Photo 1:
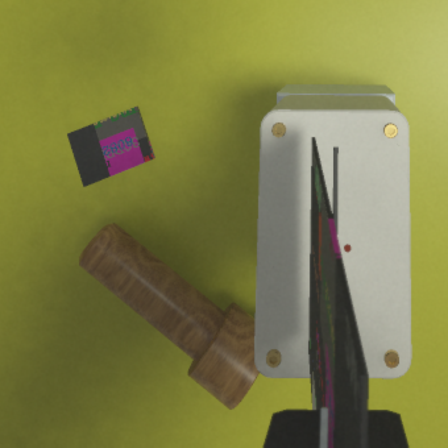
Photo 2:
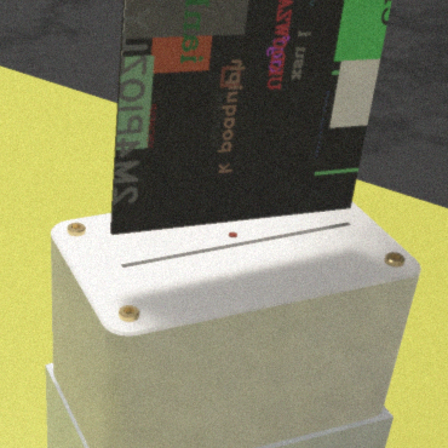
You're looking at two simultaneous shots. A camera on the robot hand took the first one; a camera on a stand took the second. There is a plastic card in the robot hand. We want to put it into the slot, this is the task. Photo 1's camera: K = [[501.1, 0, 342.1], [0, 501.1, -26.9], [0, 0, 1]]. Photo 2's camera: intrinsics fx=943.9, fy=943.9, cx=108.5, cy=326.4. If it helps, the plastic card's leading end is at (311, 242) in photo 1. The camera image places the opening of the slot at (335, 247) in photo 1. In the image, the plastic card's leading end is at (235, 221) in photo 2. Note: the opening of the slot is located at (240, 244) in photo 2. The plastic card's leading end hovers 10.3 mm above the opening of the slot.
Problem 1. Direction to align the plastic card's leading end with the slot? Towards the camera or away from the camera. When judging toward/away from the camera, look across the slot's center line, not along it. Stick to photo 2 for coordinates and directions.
away
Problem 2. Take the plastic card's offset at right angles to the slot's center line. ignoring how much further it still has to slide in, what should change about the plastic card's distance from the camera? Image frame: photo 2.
make it farther
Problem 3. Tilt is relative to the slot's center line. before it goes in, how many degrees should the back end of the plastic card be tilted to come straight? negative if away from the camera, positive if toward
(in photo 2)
+7°
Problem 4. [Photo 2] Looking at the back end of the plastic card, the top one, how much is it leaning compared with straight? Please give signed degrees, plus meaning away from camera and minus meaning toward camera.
+7°
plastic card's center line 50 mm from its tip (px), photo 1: (328, 388)
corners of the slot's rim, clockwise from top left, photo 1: (333, 149), (338, 149), (336, 350), (331, 350)
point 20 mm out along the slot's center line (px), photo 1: (334, 282)
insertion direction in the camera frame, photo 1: [-0.01, 0.13, 0.99]
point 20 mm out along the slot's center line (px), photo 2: (250, 160)
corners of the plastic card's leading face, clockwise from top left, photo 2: (116, 233), (342, 208), (345, 209), (118, 235)
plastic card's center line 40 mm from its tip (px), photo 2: (261, 18)
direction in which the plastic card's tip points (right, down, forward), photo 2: [-0.05, 0.86, 0.51]
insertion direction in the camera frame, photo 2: [-0.02, 0.79, 0.61]
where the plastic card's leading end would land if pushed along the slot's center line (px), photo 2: (230, 263)
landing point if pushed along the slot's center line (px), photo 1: (313, 227)
